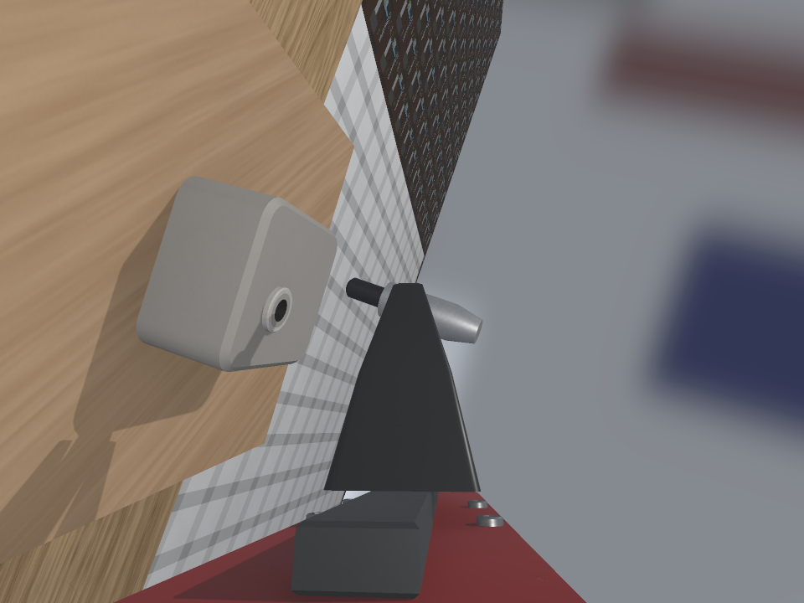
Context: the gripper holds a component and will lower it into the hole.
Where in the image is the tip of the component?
(349, 286)
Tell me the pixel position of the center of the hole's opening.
(280, 310)
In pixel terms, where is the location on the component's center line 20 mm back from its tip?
(417, 310)
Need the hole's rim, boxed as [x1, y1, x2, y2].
[274, 299, 287, 321]
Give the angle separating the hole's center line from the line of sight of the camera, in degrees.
64°
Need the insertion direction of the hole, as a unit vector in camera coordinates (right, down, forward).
[-0.94, -0.27, 0.20]
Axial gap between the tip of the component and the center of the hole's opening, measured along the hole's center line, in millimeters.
15.3 mm
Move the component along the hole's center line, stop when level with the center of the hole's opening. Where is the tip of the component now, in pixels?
(298, 271)
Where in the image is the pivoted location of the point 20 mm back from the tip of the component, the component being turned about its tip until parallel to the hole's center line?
(420, 307)
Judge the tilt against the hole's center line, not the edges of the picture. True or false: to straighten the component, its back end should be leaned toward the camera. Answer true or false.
false
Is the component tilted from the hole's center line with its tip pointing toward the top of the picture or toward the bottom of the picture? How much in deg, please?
Up, 3°
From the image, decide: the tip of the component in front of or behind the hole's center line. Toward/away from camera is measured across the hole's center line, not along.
Behind
